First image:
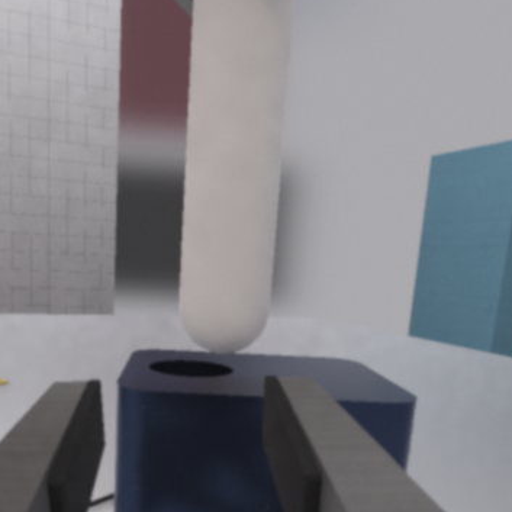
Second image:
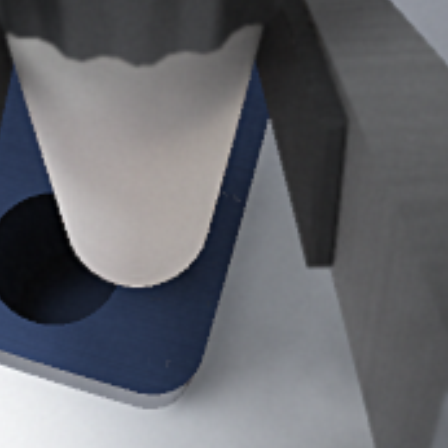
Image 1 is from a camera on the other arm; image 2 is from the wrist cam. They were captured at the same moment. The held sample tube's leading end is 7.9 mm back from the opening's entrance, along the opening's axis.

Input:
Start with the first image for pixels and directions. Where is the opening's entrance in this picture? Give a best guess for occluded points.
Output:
[191, 368]
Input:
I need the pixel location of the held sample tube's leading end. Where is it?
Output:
[221, 352]
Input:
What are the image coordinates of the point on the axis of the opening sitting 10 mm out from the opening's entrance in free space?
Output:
[192, 336]
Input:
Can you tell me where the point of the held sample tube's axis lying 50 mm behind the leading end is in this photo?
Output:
[232, 169]
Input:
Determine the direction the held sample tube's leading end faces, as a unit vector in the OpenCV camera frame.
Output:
[-0.05, 0.98, 0.20]
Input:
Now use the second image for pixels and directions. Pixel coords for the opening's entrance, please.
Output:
[54, 258]
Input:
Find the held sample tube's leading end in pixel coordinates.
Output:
[137, 231]
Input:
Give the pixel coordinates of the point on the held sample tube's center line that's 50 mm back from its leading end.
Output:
[136, 154]
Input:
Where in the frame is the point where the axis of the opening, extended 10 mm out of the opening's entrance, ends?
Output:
[49, 247]
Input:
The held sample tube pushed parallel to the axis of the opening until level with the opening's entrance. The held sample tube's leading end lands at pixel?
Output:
[138, 240]
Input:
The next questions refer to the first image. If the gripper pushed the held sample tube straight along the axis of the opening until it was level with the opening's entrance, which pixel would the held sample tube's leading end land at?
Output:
[219, 379]
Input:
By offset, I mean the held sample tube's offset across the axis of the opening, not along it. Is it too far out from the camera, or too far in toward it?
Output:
Too far in toward the camera, 14.2 mm.
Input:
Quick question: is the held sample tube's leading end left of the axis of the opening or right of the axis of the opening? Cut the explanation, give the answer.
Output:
right
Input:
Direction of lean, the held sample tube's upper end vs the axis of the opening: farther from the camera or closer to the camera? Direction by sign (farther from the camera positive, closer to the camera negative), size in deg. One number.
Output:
0
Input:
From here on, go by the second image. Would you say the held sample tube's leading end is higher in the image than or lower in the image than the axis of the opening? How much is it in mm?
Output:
higher, 3.6 mm
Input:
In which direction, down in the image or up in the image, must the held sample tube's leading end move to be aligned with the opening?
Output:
down
